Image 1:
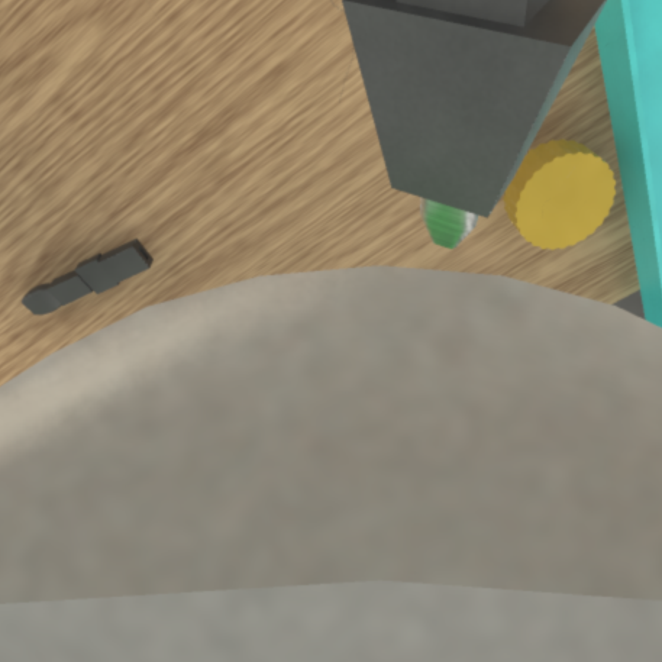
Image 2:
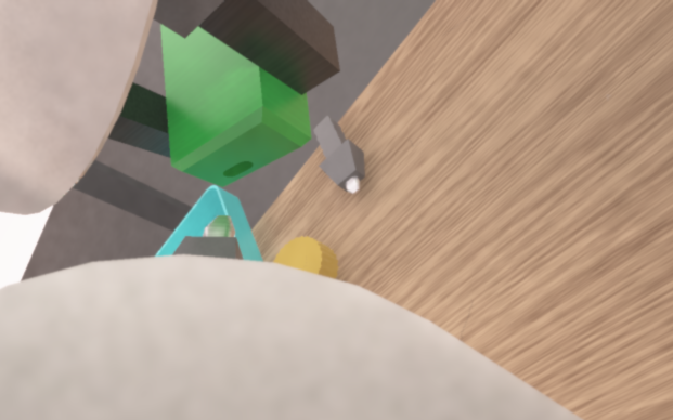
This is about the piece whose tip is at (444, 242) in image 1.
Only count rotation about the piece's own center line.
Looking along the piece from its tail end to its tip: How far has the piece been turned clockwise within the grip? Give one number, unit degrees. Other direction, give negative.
-19
